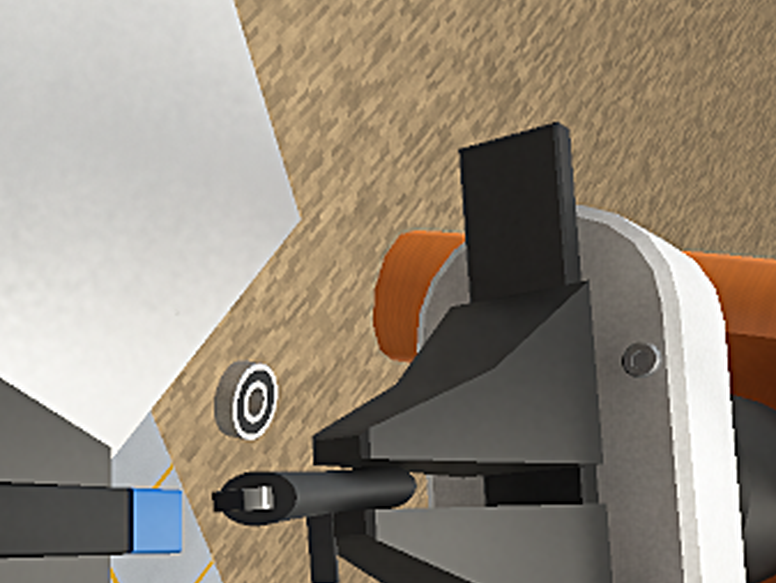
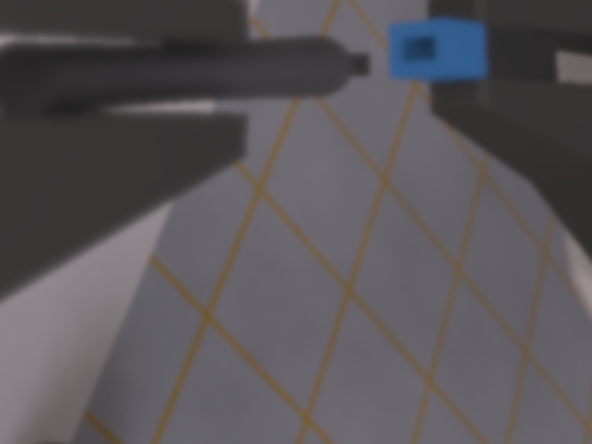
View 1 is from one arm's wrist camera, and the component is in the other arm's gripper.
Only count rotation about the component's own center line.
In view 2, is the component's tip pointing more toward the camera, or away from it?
away

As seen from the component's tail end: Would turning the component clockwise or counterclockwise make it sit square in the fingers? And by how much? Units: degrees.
clockwise, 1°

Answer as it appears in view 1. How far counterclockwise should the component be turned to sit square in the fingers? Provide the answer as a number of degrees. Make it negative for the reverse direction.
+1
